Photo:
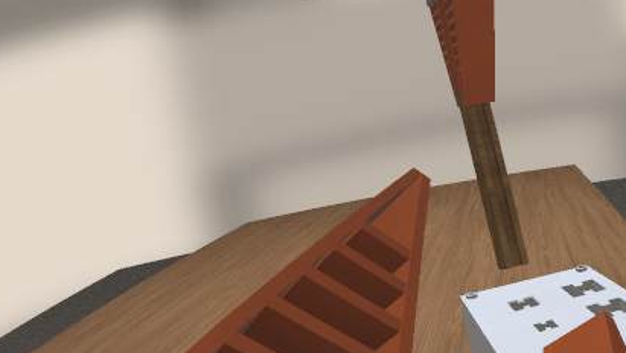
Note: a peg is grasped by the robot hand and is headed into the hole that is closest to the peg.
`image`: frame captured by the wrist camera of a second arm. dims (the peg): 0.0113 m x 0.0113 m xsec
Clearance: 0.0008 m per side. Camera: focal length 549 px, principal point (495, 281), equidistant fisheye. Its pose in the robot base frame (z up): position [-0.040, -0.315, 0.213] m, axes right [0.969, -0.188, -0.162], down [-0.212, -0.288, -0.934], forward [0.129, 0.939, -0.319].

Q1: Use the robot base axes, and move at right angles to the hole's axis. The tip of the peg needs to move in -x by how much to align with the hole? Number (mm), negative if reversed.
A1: -2.2
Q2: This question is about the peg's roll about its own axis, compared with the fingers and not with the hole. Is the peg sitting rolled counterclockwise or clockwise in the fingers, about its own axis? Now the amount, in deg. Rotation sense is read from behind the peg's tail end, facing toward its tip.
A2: Unclear from this view: somewhere between 2° clockwise and 28° counterclockwise. A closer look or another angle would help.
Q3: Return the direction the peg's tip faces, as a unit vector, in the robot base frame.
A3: [0.03, -0.26, -0.96]
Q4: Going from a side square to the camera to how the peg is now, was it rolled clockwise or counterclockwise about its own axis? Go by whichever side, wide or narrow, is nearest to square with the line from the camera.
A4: counterclockwise
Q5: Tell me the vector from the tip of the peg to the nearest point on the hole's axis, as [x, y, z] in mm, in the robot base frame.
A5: [2.2, 0.1, 0.0]
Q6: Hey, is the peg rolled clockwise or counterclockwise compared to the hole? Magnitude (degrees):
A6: Unclear from this view: somewhere between 12° clockwise and 18° counterclockwise. I'd look again from closer, or from another side.
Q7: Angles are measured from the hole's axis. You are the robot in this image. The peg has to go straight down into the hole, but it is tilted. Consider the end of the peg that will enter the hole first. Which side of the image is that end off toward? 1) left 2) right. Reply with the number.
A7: 2
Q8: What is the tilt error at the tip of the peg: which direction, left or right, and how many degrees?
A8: Right, 4°
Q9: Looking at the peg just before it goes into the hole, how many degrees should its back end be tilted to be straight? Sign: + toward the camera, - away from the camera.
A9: +15°
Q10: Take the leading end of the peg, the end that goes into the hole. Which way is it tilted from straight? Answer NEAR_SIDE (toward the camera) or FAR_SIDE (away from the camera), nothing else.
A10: NEAR_SIDE
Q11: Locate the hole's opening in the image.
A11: (524, 303)
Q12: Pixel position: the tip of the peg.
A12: (513, 266)
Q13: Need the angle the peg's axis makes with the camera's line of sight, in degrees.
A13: 87°
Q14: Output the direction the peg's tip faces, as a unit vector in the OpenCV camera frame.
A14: [0.23, 0.97, 0.07]
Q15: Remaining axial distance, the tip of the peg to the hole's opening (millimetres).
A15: 19.3 mm
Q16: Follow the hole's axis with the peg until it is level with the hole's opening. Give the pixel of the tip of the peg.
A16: (519, 304)
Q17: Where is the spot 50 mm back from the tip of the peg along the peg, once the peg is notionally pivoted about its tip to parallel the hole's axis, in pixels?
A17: (496, 163)
